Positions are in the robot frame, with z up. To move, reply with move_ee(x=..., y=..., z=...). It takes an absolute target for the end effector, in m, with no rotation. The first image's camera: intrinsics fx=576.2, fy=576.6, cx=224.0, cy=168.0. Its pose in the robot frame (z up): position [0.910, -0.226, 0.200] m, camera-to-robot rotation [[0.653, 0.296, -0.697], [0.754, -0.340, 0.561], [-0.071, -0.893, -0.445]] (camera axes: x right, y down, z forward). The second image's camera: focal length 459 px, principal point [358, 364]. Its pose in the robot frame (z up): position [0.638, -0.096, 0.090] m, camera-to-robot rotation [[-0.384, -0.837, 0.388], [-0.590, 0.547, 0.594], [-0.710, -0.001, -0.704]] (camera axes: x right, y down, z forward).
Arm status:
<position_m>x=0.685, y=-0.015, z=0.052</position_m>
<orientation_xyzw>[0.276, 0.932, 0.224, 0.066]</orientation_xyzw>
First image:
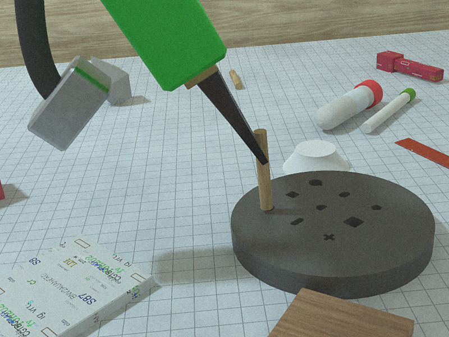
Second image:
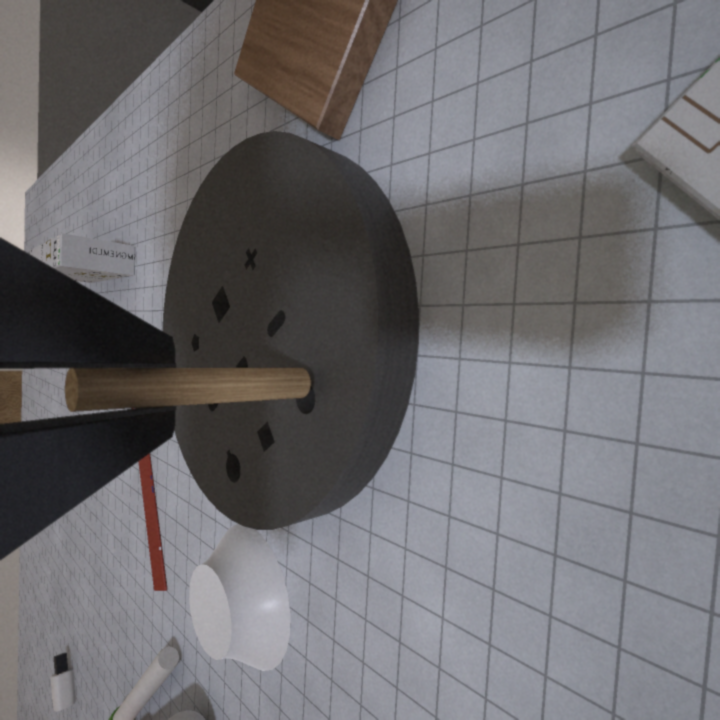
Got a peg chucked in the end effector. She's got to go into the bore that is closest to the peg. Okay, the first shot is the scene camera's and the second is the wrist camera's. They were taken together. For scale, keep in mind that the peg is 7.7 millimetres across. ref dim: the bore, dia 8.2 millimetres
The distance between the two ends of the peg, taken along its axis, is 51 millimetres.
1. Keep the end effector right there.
move_ee(x=0.685, y=-0.015, z=0.052)
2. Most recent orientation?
[0.276, 0.932, 0.224, 0.066]
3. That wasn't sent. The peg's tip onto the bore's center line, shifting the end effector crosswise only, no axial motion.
move_ee(x=0.682, y=-0.011, z=0.052)
